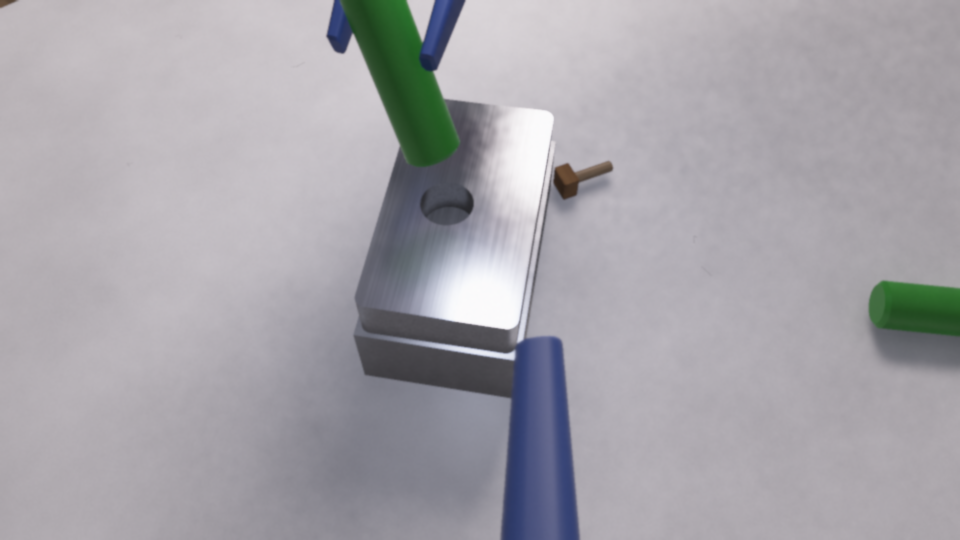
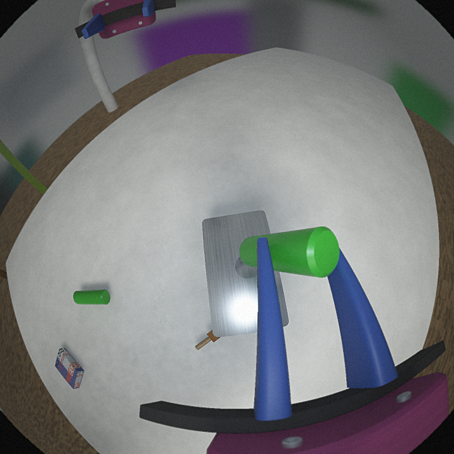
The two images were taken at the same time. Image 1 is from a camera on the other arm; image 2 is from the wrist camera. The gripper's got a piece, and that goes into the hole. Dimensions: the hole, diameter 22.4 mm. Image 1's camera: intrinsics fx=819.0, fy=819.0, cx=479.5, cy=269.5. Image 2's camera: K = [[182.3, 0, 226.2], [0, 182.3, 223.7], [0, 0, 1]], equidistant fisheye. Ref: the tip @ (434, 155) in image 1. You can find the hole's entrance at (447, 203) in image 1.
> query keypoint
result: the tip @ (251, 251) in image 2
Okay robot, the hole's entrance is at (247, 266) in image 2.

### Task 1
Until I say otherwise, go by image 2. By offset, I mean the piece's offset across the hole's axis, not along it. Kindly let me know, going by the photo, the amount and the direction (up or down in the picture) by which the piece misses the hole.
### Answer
Up, 3 mm
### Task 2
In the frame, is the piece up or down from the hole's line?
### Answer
It's up from the line in the frame.
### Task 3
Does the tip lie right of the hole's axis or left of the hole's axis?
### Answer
right
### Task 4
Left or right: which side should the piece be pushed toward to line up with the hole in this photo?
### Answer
left
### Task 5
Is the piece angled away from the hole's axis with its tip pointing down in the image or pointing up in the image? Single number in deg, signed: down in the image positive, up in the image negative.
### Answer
-18
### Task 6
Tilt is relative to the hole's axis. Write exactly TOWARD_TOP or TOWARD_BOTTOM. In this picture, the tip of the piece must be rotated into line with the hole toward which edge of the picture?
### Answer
TOWARD_BOTTOM
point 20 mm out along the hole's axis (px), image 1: (445, 172)
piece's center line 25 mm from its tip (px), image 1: (410, 95)
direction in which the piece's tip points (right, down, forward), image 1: [0.32, 0.82, 0.48]
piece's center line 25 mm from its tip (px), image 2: (271, 251)
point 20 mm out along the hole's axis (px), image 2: (248, 259)
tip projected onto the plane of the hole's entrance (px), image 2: (250, 262)
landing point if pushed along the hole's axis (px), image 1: (438, 207)
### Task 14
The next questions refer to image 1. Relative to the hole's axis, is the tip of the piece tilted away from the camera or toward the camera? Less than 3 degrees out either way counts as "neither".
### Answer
toward
